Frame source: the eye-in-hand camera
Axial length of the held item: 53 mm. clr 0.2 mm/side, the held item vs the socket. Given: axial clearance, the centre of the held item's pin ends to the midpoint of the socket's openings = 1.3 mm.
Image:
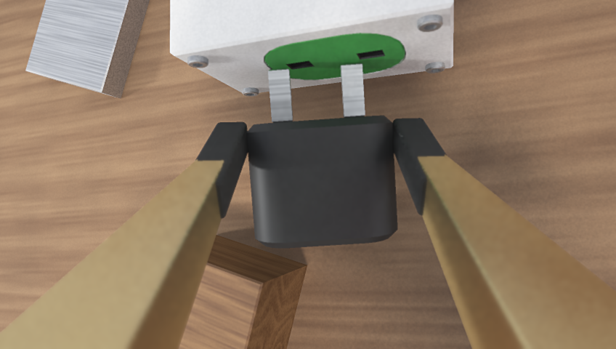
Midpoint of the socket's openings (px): (334, 60)
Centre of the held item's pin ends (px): (314, 66)
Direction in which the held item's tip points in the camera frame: [-0.07, -0.99, -0.09]
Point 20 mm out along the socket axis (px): (336, 125)
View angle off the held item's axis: 81°
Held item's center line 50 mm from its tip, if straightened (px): (319, 233)
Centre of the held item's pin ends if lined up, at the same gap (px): (334, 64)

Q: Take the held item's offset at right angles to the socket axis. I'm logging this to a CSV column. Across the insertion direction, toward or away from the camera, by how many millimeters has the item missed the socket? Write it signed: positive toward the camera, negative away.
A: -1.4

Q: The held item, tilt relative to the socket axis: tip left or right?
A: Left

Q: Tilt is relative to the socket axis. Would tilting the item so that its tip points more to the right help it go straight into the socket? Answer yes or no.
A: yes

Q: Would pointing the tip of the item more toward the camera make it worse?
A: Yes

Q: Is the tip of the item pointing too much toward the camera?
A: Yes

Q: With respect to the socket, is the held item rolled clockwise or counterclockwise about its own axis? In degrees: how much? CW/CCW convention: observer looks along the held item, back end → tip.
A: Clockwise, 17°

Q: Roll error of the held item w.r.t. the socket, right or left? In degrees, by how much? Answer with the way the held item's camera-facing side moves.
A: Right, 17°

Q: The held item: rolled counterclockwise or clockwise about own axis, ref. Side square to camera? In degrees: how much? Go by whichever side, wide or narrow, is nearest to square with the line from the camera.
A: 0°
